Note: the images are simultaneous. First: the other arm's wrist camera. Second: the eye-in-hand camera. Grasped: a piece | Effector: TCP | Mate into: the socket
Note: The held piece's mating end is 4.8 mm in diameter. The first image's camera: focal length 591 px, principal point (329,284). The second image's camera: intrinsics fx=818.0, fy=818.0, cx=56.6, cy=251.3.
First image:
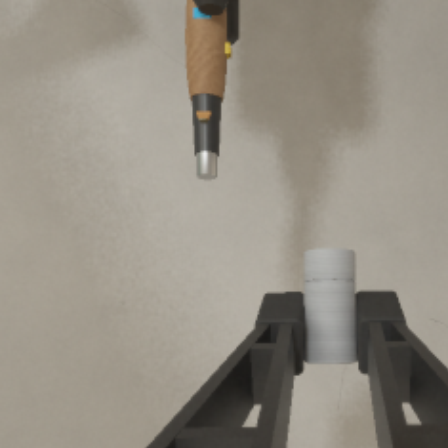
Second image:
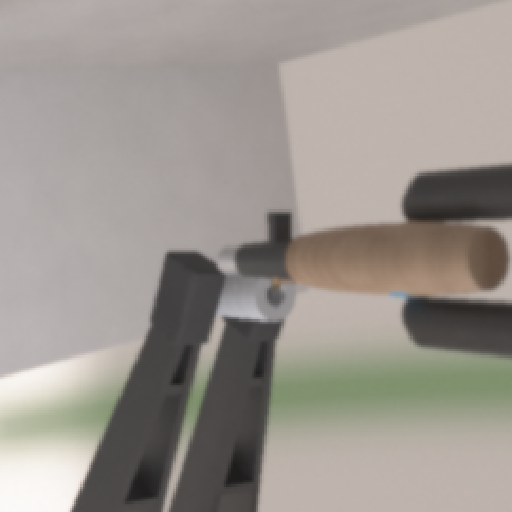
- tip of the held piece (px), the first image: (206,177)
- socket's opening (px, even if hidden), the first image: (329,252)
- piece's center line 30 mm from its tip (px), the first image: (206,54)
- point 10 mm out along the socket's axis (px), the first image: (328,207)
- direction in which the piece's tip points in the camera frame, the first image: [0.02, 0.99, -0.10]
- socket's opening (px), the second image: (275,294)
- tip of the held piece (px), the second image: (227,260)
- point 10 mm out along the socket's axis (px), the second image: (310,297)
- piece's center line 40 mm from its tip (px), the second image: (422,259)
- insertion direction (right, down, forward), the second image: [-0.46, 0.01, 0.89]
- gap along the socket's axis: 19.2 mm
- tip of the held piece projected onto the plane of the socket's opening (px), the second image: (164,259)
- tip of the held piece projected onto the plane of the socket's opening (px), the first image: (206,258)
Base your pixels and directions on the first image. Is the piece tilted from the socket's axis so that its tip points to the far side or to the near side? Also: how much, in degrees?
near side, 1°
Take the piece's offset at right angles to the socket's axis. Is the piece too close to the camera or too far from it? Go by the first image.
Too far
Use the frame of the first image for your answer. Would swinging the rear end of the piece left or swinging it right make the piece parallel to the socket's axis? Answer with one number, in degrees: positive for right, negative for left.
0
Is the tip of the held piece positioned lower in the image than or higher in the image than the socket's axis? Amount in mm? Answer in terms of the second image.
higher, 6.2 mm
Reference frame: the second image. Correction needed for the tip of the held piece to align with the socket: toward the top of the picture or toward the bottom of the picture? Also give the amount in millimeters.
down, 6.2 mm
